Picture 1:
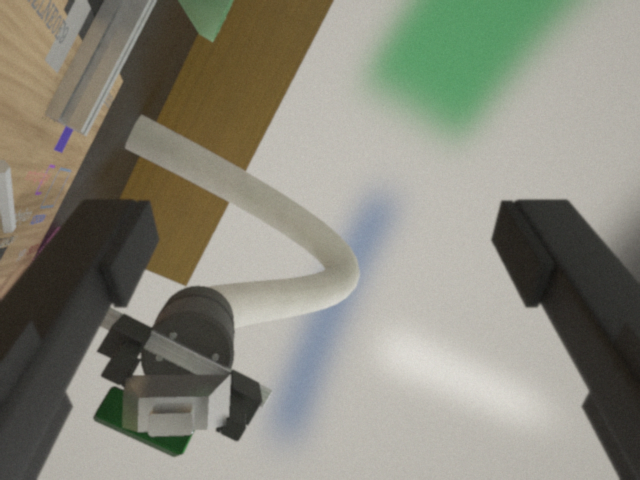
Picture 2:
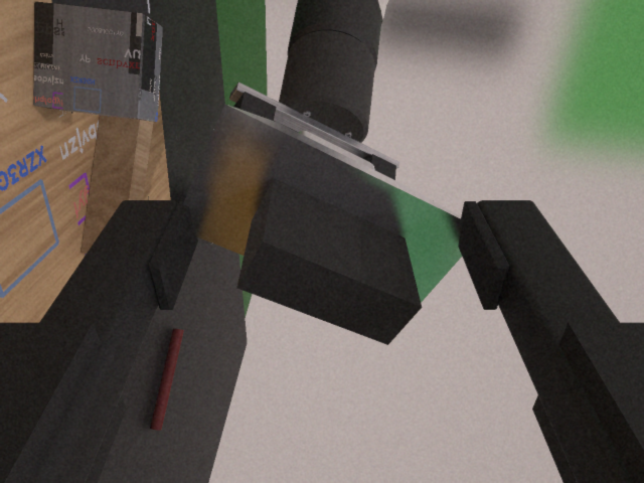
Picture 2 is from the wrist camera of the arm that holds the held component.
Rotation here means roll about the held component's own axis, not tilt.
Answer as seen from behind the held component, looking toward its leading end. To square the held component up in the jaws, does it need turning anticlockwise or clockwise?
anticlockwise
